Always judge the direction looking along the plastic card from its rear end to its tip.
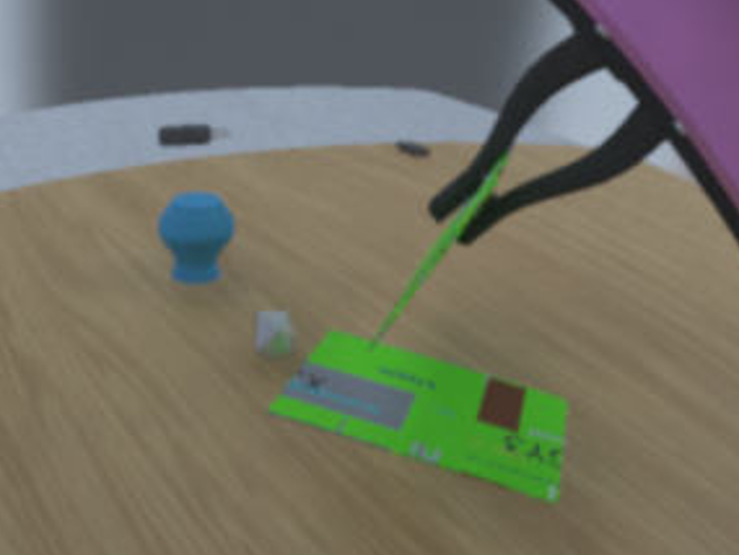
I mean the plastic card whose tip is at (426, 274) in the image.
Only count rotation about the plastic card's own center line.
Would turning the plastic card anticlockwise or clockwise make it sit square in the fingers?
Anticlockwise

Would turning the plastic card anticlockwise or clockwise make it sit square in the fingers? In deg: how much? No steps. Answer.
Anticlockwise, 12°
